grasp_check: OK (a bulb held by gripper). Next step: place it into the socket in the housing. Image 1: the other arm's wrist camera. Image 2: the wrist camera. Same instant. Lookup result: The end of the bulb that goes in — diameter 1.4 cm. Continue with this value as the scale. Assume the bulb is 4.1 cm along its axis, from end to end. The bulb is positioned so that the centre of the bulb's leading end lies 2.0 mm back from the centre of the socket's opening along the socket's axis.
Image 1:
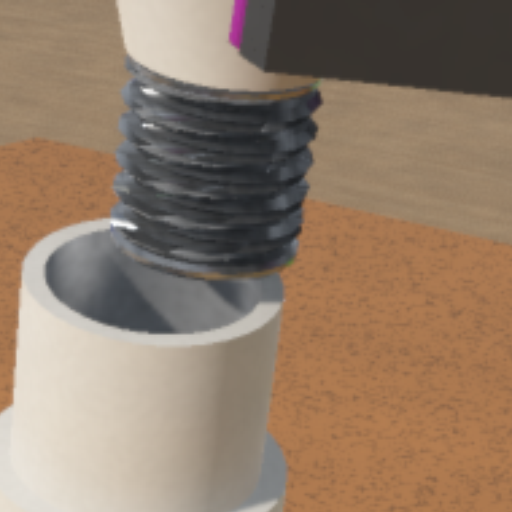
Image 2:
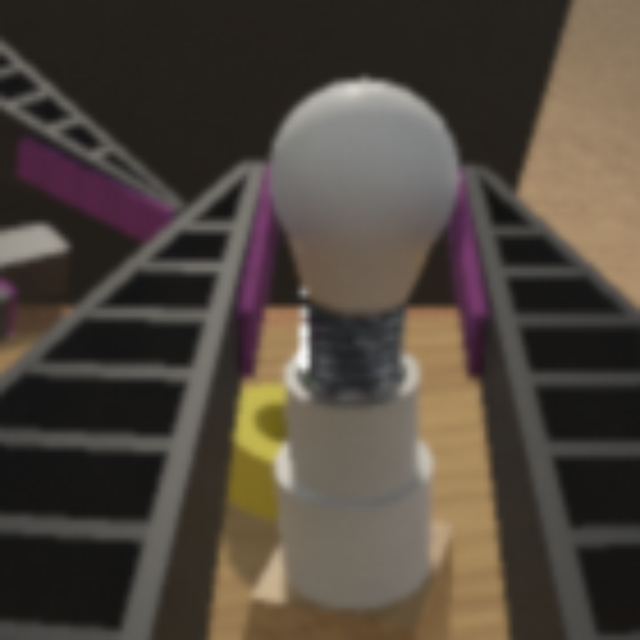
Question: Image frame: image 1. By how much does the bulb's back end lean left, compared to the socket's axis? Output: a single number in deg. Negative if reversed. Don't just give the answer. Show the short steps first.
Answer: Leading end at [203, 245]
10 mm back along its center line: [220, 110]
If it were straight, that would be at [217, 115]
The difference has a component of 1.8 px right
At about 14.5 px/mm, that's 1.8 / 14.5 = 0.1 mm
Its back end leans asin(0.1 / 10) = 1° that way, so its leading end points left
So: -1
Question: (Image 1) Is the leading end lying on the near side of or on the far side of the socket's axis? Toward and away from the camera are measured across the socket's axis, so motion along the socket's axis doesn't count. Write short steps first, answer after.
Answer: Image 1: leading end at [203, 245], socket at [153, 279]
Image 2: leading end at [351, 374], socket at [351, 373]
Let g be the gap along the axis, d the offset away from image 1's camera, and s the offset to the right in image 1
s ≈ 3.3 mm
In image 1 it looks 2.7 mm out along the axis: 0.88 g + 0.48 d = 2.7
In image 2 it looks -0.1 mm across the axis (right is positive): 0.83 d - 0.56 s = -0.1
Solving: g = 1.9 mm, d = 2.1 mm
So: Far side
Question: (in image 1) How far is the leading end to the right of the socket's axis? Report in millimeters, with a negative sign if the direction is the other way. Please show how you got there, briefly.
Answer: Leading end at [203, 245], socket at [153, 279]
Gap along the axis ≈ 2.0 mm
Pushed straight in, it lands at [200, 270]
Its miss has a component of 45.7 px right
Scale that way ≈ 14.05 px/mm
Offset = 45.7 / 14.05 = 3.3 mm
So: 3.3
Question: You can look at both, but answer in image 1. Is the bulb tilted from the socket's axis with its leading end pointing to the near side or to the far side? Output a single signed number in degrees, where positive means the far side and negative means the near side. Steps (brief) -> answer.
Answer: Leading end at [203, 245]
10 mm back along its center line: [220, 110]
If it were straight, that would be at [217, 115]
The difference has a component of 5.8 px to the far side
At about 6.26 px/mm, that's 5.8 / 6.26 = 0.9 mm
Its back end leans asin(0.9 / 10) = 5° that way, so its leading end points to the near side
So: -5
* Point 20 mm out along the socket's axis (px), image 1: [180, 13]
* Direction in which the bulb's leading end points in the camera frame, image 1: [-0.10, 0.84, 0.53]
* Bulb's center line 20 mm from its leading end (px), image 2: [359, 242]
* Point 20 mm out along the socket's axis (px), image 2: [349, 240]
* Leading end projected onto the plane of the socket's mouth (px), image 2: [351, 387]
